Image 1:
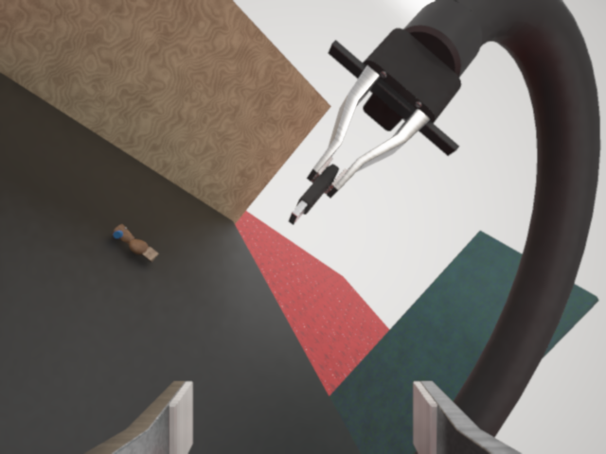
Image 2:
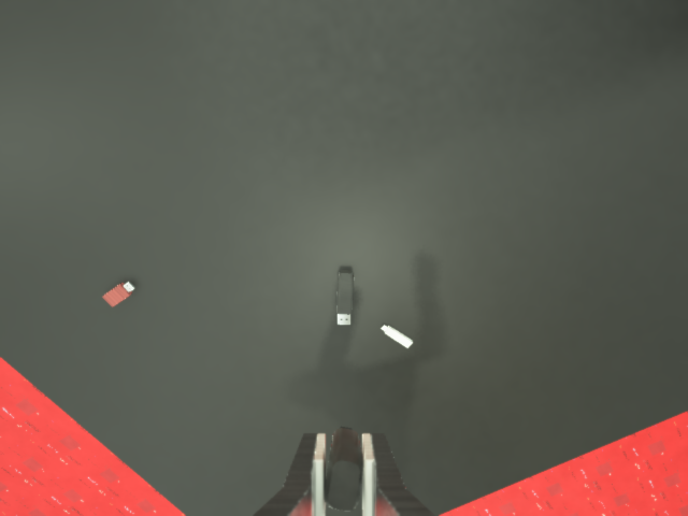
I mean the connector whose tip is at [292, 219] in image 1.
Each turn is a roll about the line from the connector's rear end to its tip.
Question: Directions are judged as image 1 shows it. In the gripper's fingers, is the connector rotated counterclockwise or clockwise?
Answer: Counterclockwise
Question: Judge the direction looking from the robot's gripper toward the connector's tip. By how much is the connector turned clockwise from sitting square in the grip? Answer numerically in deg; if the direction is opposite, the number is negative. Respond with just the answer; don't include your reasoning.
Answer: 9
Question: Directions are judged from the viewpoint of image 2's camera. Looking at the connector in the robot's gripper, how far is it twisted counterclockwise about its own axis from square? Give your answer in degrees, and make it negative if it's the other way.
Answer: -9
